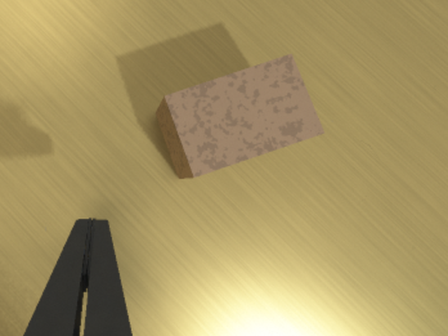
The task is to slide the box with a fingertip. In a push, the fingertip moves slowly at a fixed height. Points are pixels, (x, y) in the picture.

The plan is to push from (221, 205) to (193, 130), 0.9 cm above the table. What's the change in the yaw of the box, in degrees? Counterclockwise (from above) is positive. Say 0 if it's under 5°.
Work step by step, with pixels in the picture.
In the picture, it goes mostly up.
The center of mass is at (230, 121). Projected to the push's height, it's at (223, 125).
The push's line passes left of the center of mass.
Pushing up, left of the center of mass, turns it clockwise.
Answer: -32
